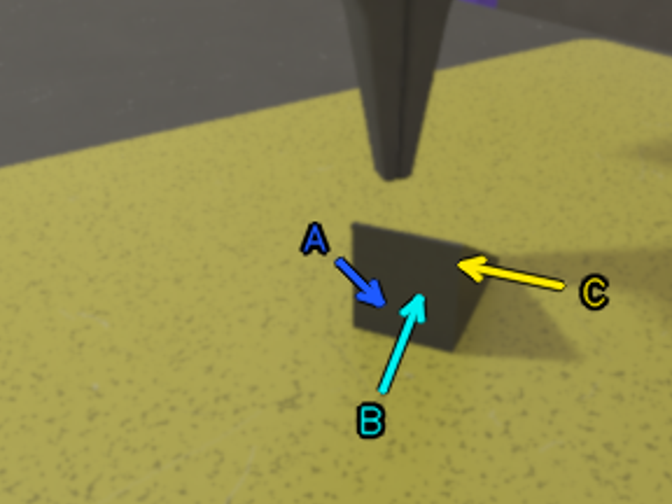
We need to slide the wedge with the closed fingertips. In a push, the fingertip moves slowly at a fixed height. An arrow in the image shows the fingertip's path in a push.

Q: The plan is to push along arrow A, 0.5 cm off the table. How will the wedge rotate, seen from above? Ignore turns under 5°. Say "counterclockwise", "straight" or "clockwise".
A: counterclockwise
